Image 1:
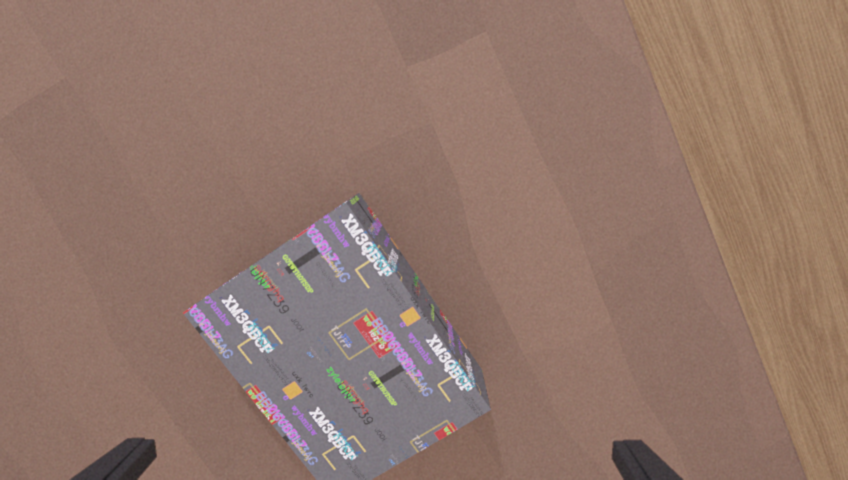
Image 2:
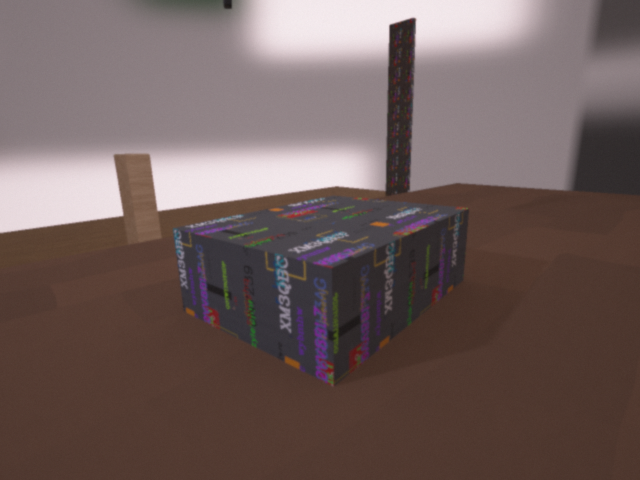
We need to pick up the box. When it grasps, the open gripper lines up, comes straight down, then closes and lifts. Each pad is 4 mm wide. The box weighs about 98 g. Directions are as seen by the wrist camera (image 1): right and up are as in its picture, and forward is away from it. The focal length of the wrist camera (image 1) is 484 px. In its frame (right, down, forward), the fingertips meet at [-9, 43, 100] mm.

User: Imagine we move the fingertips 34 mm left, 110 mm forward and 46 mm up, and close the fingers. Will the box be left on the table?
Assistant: Yes.

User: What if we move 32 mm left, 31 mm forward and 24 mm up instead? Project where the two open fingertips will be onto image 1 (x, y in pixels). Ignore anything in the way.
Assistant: [101, 311] and [446, 311]

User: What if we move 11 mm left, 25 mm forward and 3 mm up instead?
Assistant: [167, 394] and [529, 395]

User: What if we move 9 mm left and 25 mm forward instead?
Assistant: [173, 406] and [537, 407]

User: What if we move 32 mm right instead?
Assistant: [312, 447] and [768, 448]
